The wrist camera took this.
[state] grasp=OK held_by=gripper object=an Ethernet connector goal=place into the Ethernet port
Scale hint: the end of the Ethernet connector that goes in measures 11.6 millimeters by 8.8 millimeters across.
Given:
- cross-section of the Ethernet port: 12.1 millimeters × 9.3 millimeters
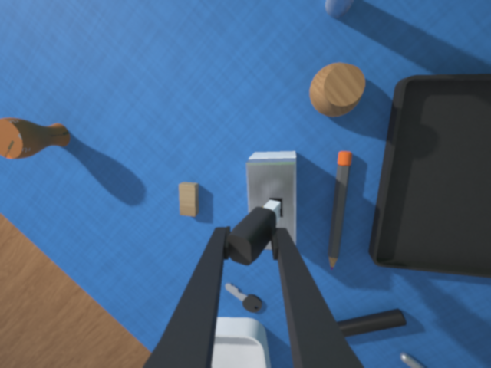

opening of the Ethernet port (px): (276, 207)
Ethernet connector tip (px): (275, 209)
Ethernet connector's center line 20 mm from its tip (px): (261, 225)
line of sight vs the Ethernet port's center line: 21°
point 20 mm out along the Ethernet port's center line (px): (274, 219)
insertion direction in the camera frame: [0.17, -0.26, 0.95]
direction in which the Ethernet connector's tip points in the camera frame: [0.48, -0.35, 0.81]
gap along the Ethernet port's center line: 13 mm
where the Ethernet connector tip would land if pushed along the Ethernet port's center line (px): (276, 202)

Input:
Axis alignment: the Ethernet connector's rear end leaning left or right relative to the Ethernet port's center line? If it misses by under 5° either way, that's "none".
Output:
left

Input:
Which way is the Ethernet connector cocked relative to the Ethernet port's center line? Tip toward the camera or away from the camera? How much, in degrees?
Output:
toward, 10°

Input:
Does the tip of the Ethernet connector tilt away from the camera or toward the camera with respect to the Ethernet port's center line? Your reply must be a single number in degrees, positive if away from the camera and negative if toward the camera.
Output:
-10

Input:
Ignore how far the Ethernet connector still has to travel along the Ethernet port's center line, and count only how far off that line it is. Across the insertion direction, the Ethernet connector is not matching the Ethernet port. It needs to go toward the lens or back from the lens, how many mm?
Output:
Back from the lens, 4 mm.

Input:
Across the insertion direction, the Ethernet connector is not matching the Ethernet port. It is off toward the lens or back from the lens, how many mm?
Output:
Toward the lens, 4 mm.
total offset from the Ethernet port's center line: 4 mm
